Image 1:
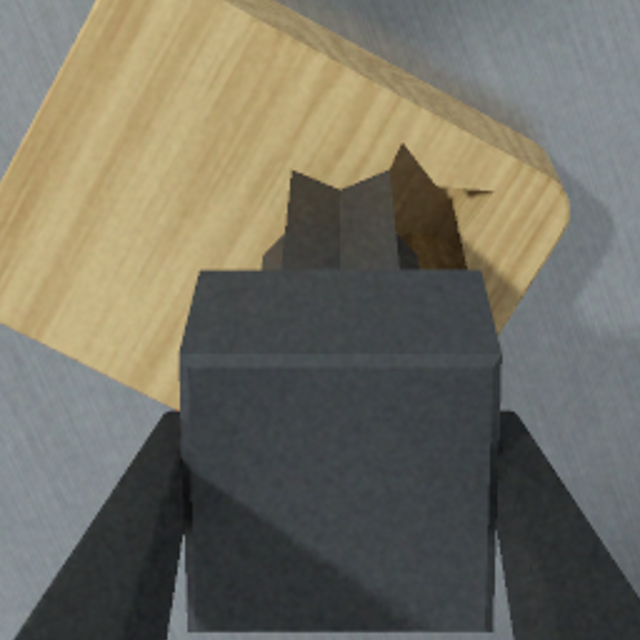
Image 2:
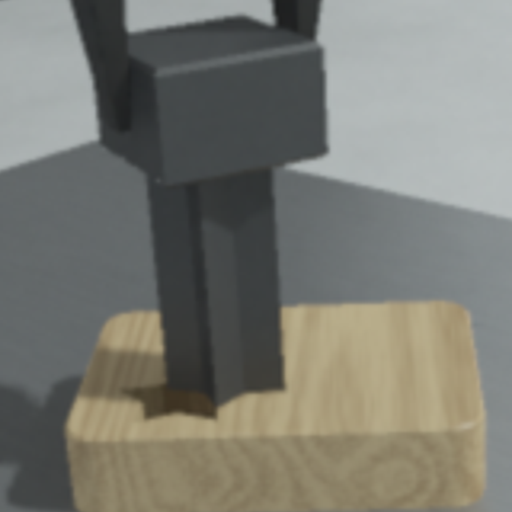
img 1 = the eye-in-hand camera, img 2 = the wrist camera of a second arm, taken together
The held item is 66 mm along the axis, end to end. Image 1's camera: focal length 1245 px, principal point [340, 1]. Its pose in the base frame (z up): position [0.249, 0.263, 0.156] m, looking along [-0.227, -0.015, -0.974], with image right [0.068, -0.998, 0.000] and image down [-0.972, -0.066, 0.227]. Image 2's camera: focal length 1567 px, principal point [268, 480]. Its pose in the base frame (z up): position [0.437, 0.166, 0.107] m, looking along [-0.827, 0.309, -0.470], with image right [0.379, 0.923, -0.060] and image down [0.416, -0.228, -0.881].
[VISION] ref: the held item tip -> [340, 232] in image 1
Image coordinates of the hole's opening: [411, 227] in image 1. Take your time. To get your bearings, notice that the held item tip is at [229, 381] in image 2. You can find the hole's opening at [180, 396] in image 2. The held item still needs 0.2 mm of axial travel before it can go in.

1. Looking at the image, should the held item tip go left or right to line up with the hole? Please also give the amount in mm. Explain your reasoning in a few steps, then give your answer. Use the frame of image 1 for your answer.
Tip at [340, 232], hole at [411, 227]
Gap along the axis ≈ 0.2 mm
Pushed straight in, it lands at [340, 231]
Its miss has a component of 71.7 px left
Scale that way ≈ 6.6 px/mm
Offset = 71.7 / 6.6 = 10.9 mm
=> Right, 10.9 mm
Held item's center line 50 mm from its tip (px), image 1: [340, 413]
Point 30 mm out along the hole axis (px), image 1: [424, 321]
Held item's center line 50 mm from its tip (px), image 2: [210, 130]
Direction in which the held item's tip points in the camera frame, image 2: [0.06, 0.88, 0.47]
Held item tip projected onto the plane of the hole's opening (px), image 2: [229, 382]
